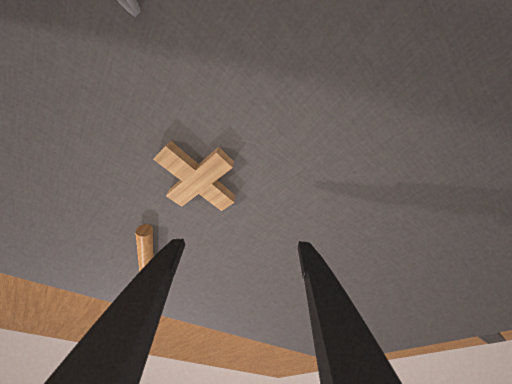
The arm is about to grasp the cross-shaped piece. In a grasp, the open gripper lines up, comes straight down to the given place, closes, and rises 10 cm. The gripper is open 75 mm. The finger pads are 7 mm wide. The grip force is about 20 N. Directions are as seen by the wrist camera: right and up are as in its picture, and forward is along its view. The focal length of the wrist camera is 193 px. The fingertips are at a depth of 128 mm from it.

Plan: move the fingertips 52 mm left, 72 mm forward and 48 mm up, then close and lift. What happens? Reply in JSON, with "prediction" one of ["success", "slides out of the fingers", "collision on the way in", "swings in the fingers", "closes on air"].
{"prediction": "success"}
